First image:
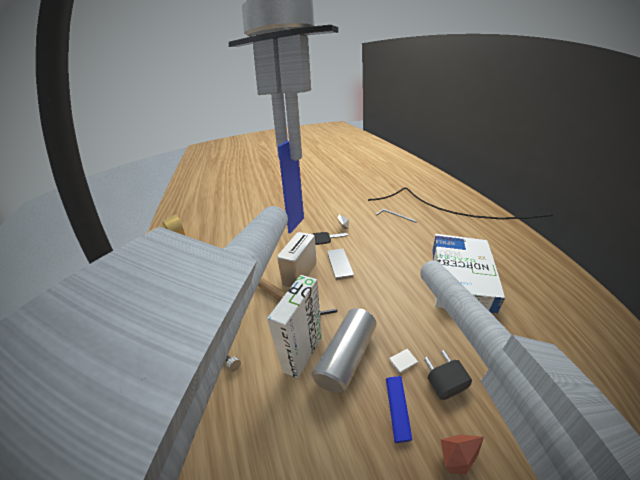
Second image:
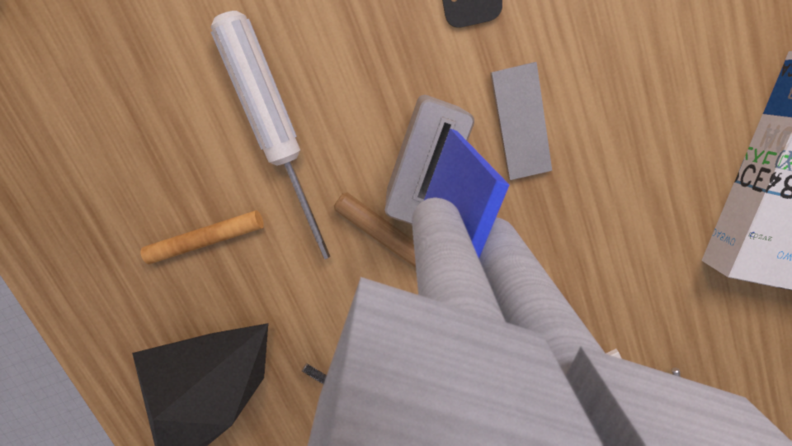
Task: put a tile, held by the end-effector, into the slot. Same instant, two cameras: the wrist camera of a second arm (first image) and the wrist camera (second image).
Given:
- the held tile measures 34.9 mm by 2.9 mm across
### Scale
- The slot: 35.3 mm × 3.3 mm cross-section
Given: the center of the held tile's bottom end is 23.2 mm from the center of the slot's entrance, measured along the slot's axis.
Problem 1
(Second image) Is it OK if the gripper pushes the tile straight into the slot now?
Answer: Yes. It's lined up and straight, so slide it straight in.
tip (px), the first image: [296, 225]
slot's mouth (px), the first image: [298, 242]
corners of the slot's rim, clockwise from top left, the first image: [303, 234], [306, 235], [292, 251], [290, 250]
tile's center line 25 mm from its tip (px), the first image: [294, 206]
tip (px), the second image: [438, 171]
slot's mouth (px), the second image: [434, 161]
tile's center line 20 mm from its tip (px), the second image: [442, 182]
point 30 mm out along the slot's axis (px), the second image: [439, 175]
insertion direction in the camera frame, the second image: [-0.01, -0.30, 0.95]
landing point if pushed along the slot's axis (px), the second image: [434, 161]
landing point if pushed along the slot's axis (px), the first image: [298, 242]
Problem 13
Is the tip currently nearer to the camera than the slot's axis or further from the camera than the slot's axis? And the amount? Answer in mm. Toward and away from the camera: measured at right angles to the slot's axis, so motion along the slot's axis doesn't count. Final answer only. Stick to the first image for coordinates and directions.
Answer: 0 mm
